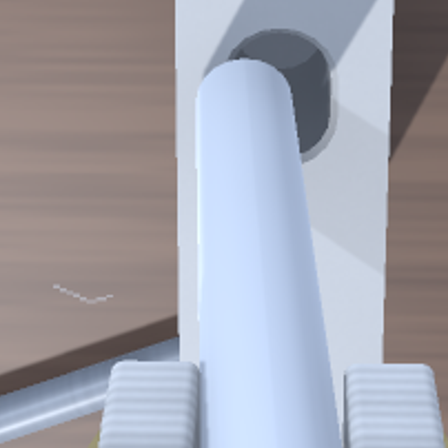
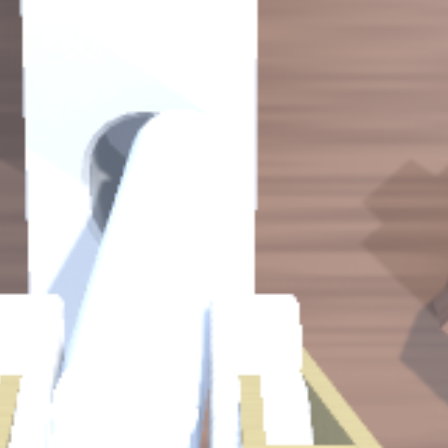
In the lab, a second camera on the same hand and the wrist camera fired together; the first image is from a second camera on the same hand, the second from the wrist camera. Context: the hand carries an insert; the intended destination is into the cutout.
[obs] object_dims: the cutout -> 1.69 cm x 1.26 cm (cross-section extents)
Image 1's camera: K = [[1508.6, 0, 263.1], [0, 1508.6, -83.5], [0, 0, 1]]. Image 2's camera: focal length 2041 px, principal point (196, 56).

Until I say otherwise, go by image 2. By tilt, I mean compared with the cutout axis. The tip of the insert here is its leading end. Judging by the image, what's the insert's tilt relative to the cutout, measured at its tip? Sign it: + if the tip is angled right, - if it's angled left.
4°
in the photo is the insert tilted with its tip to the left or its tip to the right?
right
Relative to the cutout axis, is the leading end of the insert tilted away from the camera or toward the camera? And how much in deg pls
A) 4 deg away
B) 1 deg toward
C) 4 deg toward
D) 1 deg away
A
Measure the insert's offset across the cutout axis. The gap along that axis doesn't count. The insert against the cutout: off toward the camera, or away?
toward the camera
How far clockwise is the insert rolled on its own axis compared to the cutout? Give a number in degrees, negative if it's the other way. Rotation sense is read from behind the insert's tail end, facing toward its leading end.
0
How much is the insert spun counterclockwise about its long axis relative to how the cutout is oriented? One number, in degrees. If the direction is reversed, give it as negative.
0
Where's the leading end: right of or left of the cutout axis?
right
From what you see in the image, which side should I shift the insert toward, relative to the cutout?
The left
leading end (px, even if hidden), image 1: (244, 115)
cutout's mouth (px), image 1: (279, 99)
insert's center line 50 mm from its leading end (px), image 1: (263, 372)
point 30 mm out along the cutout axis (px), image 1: (280, 214)
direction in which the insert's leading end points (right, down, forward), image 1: [-0.05, -0.35, 0.94]
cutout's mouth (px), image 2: (144, 188)
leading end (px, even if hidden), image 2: (182, 175)
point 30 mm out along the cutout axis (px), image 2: (137, 296)
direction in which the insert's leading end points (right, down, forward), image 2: [0.06, -0.24, 0.97]
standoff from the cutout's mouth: 0.1 cm
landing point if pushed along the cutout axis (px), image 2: (182, 172)
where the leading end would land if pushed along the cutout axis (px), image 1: (244, 112)
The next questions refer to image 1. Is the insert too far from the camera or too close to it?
Too far from the camera, by 2 mm.
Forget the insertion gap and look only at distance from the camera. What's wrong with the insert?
Too far from the camera.
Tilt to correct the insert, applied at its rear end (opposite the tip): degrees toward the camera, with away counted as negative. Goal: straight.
4°
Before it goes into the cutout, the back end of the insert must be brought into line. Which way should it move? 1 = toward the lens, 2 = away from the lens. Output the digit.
1
